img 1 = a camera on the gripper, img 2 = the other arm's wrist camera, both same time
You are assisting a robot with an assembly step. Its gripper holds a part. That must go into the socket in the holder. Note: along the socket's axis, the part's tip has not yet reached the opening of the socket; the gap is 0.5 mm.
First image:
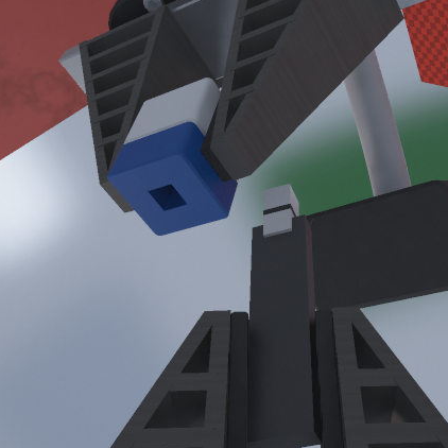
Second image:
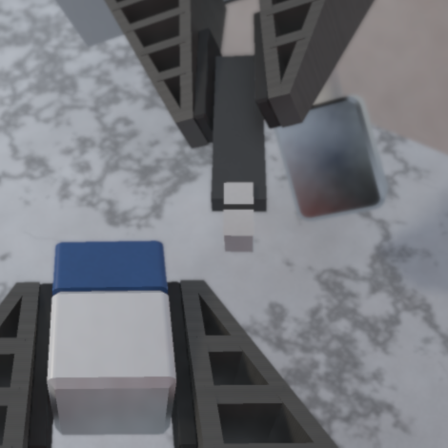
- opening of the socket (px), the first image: (167, 197)
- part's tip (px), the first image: (281, 195)
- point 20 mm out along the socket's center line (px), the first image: (134, 282)
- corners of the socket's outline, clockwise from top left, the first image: (147, 191), (171, 183), (187, 204), (164, 211)
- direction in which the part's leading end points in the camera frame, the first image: [0.01, -0.68, 0.74]
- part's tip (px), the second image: (238, 244)
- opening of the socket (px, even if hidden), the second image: (109, 271)
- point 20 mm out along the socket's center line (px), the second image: (108, 184)
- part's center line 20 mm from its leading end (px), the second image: (238, 152)
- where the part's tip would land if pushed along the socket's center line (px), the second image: (239, 246)
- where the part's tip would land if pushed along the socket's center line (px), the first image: (281, 193)
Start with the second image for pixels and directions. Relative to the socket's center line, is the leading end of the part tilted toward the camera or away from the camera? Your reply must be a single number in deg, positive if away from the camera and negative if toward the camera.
2.4
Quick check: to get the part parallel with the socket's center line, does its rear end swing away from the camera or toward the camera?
away
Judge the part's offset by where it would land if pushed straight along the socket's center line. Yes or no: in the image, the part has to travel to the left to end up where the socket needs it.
Yes
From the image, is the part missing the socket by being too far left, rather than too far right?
No
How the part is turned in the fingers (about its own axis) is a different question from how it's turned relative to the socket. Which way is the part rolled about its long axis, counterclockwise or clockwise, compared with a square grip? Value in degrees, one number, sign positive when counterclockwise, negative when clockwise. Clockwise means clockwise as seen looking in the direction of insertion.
18.4
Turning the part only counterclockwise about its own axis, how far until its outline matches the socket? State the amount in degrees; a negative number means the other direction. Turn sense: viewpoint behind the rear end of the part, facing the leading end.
8.7
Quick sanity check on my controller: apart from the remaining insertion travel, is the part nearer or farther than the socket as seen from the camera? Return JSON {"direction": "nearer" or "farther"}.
{"direction": "nearer"}
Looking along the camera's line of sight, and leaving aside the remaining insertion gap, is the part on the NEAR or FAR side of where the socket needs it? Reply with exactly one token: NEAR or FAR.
NEAR
